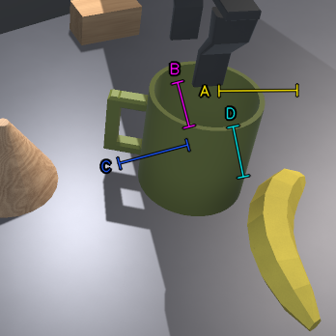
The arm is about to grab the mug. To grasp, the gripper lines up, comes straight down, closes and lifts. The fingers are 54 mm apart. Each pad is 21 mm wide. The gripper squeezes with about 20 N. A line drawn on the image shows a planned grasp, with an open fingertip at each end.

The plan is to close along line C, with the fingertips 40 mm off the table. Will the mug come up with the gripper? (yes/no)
yes
